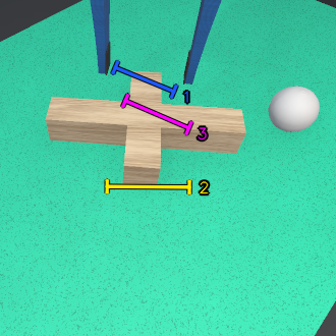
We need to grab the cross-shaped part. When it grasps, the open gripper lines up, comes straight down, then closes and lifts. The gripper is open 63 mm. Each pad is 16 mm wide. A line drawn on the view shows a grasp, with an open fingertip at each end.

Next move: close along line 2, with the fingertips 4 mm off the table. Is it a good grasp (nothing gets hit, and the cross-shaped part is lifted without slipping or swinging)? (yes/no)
yes
